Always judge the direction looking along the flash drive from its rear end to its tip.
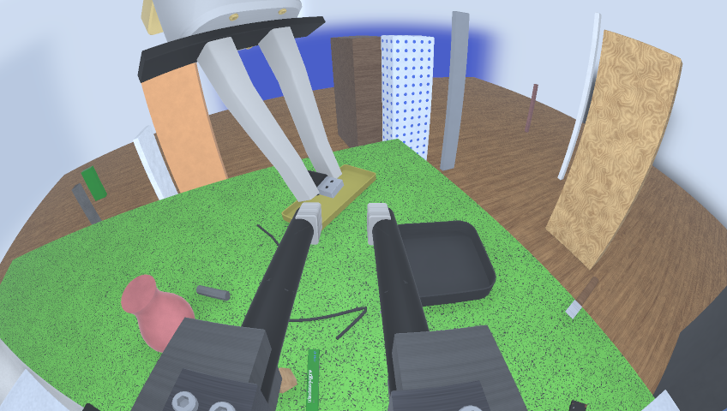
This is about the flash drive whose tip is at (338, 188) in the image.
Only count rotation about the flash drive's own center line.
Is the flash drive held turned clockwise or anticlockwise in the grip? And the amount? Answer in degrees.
11° clockwise
